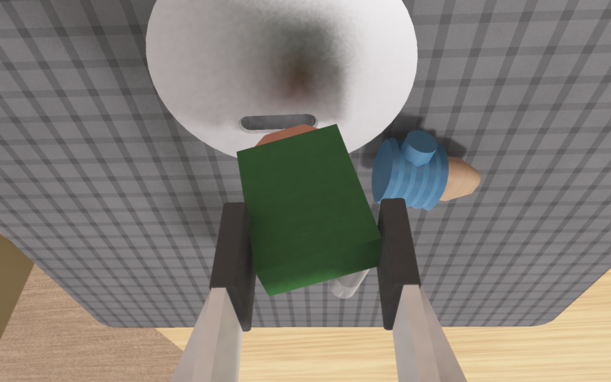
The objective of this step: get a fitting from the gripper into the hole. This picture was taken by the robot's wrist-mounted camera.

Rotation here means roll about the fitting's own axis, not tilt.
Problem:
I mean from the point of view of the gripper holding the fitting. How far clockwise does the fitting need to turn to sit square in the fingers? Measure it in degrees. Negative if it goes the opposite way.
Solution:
7
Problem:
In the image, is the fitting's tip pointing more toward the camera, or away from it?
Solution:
away
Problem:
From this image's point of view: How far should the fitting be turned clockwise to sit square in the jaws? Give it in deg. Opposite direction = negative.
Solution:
7
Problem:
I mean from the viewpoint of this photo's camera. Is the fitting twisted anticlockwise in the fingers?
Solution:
yes
